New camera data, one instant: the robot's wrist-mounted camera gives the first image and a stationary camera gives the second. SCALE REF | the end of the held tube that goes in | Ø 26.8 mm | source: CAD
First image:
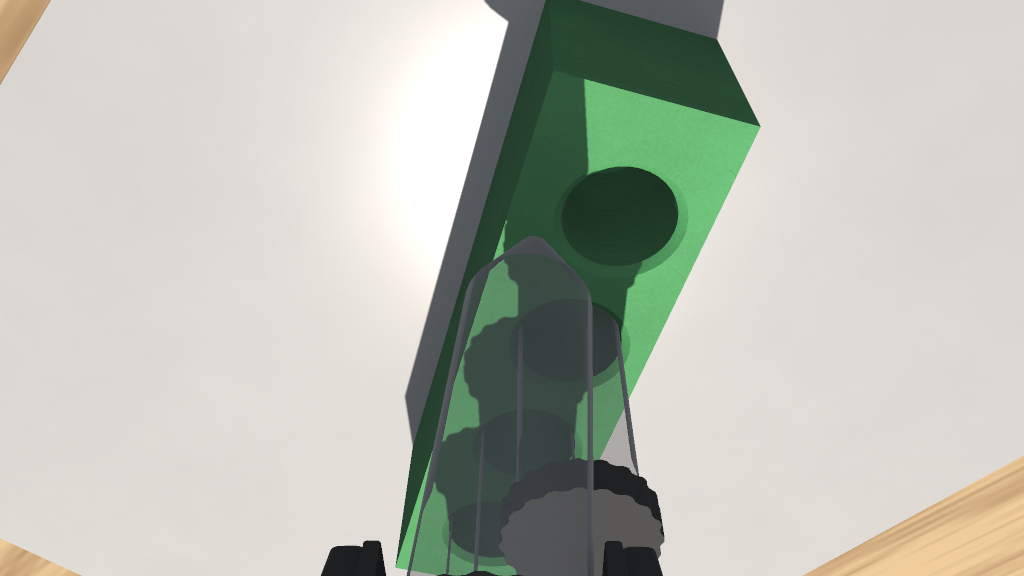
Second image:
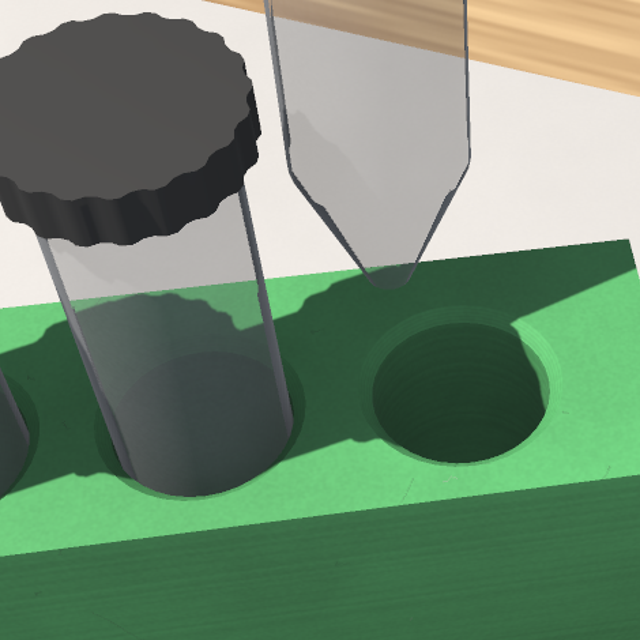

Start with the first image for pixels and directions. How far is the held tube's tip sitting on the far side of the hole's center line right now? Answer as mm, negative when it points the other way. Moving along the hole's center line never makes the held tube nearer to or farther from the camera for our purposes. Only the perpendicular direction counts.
1
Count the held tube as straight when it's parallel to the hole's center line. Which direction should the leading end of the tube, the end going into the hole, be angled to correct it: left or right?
left
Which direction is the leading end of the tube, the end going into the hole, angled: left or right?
right
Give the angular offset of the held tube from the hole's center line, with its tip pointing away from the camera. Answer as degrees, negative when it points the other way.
3
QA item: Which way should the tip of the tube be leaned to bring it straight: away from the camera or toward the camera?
The tip should be leaned 3° toward the camera.
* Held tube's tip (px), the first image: (533, 248)
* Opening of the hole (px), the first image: (620, 222)
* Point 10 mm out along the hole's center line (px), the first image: (624, 246)
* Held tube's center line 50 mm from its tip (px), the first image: (519, 388)
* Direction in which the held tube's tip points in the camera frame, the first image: [0.07, -0.55, 0.83]
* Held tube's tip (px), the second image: (389, 274)
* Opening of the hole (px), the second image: (460, 382)
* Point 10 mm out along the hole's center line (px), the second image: (458, 340)
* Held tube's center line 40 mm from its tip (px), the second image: (371, 65)
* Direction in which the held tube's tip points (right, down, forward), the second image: [-0.02, 0.68, 0.74]
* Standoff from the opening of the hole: 6 mm
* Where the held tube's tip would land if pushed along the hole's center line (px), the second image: (392, 299)
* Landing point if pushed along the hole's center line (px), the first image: (533, 234)
